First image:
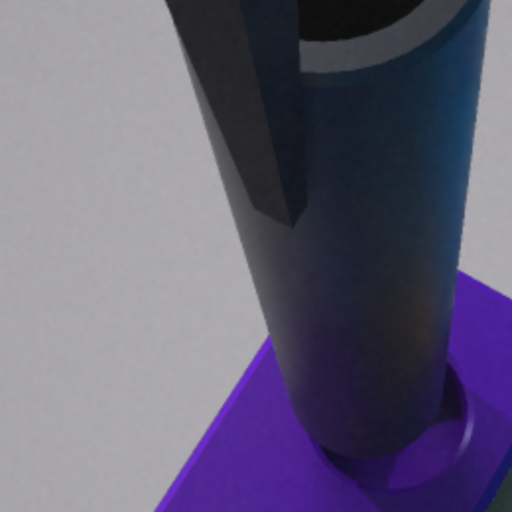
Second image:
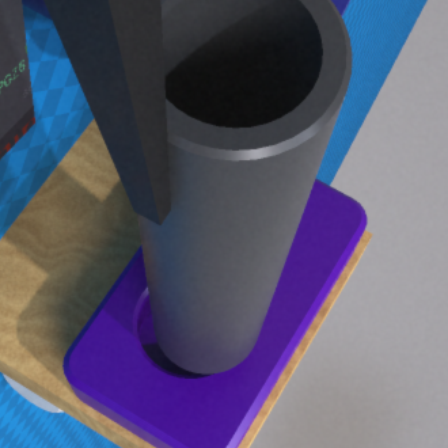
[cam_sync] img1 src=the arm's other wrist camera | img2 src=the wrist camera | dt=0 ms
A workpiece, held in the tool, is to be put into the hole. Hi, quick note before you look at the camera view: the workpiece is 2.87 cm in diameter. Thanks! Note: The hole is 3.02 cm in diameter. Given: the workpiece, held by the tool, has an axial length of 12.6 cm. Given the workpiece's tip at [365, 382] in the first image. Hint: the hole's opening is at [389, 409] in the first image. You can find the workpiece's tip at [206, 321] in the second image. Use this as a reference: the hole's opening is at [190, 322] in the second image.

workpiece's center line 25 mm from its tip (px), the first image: [361, 337]
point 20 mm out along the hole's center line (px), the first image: [388, 385]
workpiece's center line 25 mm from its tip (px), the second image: [209, 294]
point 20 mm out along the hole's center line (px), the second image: [191, 298]
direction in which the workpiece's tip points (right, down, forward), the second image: [-0.03, 0.29, 0.96]
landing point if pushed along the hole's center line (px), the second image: [205, 332]
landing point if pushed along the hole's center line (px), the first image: [367, 394]
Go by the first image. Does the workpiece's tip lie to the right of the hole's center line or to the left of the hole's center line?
left
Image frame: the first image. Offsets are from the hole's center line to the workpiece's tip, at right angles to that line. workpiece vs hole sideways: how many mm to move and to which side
4.3 mm, right
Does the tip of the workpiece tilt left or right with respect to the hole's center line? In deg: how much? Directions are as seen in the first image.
left, 0.2°
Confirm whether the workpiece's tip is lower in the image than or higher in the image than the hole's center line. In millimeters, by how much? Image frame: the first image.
higher, 3.0 mm
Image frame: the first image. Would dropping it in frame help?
Yes
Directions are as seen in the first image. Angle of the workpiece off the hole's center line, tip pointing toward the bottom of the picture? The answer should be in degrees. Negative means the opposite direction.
3.4
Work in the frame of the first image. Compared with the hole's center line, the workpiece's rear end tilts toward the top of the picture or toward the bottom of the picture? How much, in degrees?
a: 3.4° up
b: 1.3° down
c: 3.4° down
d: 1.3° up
a
